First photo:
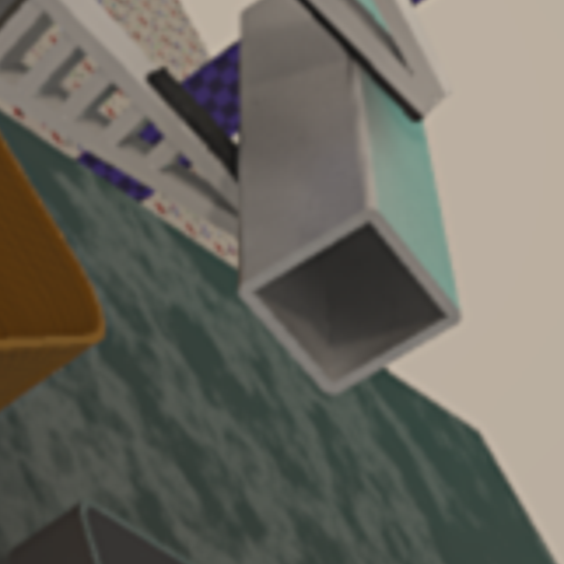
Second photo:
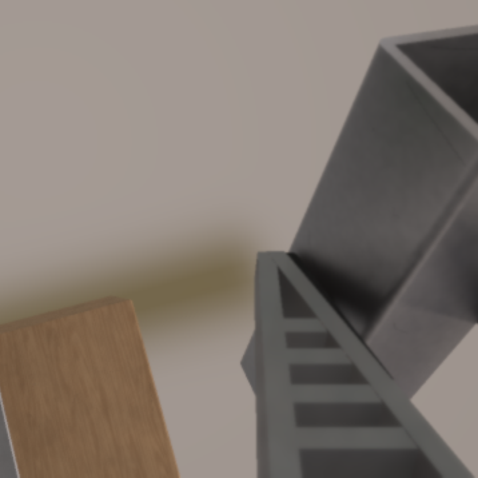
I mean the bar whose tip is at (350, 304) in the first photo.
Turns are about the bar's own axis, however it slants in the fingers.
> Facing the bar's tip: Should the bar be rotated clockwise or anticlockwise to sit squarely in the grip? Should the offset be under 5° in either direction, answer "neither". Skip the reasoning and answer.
anticlockwise
